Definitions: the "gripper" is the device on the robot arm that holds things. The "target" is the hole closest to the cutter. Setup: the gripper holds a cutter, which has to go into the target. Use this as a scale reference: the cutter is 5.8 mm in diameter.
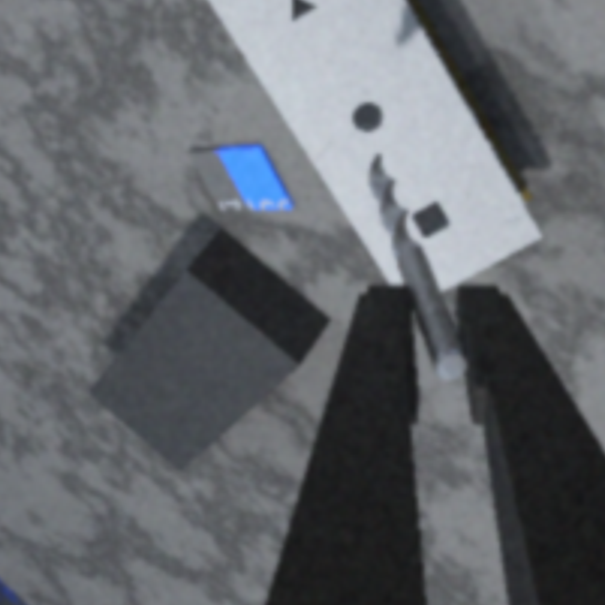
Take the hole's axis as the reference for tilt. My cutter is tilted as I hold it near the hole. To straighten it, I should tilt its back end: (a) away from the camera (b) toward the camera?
b

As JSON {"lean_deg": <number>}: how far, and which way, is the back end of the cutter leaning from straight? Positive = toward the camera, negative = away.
{"lean_deg": -1.9}

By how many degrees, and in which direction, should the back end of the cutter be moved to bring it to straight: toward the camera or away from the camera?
1.9°, toward the camera

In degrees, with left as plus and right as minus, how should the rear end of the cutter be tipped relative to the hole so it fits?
+3.3°
